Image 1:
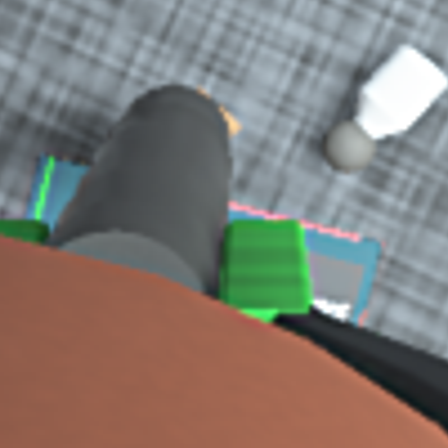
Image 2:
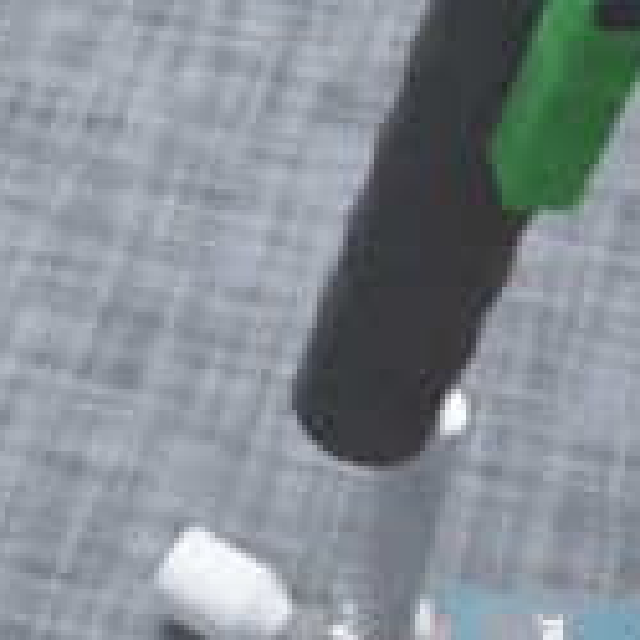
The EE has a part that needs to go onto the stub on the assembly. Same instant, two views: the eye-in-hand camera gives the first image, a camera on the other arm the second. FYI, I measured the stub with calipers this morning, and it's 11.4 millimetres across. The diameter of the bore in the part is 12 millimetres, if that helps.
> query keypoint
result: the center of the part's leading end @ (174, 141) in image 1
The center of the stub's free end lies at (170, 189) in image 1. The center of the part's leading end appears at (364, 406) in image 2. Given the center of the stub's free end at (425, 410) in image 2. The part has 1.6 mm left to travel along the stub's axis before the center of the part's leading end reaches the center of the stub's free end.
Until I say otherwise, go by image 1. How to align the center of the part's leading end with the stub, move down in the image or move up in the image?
down

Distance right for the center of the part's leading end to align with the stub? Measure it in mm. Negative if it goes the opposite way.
-0.9

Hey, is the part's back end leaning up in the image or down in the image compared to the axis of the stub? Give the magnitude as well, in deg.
7.9° down

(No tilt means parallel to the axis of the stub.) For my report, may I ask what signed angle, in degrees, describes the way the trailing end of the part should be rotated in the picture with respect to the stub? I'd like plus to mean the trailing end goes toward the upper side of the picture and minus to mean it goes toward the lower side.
+7.9°
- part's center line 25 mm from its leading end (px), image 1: (163, 174)
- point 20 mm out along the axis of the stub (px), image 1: (163, 203)
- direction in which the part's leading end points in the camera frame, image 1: [0.00, -0.24, 0.97]
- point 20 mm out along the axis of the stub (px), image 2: (443, 326)
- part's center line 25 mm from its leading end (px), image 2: (408, 298)
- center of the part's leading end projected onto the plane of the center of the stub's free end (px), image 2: (363, 412)
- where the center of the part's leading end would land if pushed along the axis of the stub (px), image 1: (174, 141)
